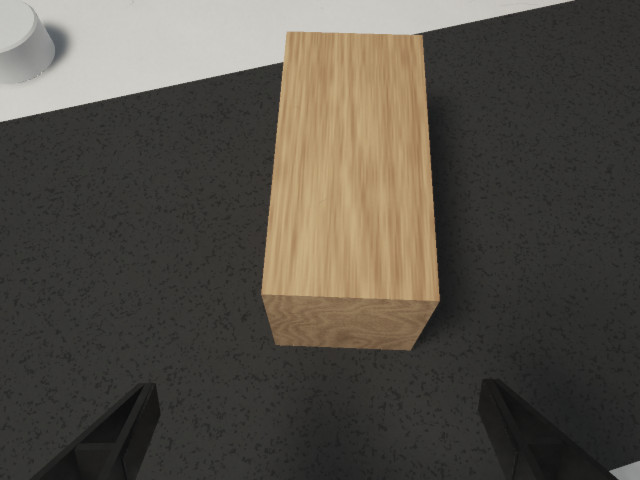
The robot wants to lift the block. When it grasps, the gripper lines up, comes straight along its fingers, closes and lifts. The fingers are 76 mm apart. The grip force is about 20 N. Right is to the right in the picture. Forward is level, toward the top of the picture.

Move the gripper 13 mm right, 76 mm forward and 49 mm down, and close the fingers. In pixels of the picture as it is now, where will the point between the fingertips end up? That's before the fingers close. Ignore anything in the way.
[352, 215]

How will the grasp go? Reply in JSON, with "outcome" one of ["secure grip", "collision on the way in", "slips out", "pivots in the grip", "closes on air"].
{"outcome": "secure grip"}
